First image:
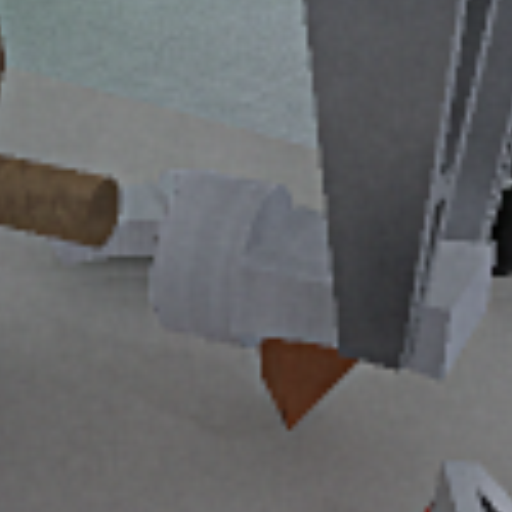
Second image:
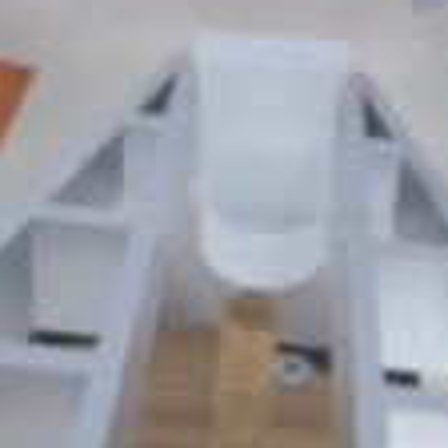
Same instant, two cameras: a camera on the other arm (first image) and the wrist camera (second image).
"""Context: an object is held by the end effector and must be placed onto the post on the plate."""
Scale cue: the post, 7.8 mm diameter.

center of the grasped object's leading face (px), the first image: (183, 249)
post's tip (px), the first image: (103, 212)
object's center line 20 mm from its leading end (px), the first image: (366, 287)
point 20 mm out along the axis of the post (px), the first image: (275, 251)
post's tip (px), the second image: (252, 310)
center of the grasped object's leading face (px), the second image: (263, 246)
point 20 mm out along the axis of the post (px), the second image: (264, 195)
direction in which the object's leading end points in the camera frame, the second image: [-0.03, 0.90, 0.44]
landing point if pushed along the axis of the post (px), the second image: (257, 301)
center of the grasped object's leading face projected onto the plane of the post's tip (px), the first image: (100, 230)

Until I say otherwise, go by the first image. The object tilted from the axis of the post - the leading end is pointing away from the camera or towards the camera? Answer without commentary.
towards

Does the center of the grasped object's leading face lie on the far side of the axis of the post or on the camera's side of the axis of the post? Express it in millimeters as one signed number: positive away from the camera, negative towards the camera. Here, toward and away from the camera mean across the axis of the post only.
0

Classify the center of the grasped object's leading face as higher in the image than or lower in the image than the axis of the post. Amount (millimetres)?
2 mm lower
